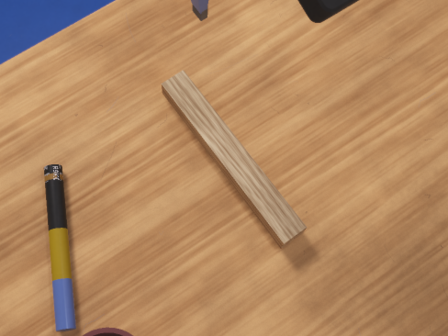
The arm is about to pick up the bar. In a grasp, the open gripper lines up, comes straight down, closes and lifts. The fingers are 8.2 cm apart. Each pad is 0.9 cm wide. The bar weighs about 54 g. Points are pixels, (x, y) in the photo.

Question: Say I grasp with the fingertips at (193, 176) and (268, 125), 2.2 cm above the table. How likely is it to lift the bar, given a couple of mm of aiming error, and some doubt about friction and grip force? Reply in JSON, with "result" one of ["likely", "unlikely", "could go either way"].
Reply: {"result": "could go either way"}
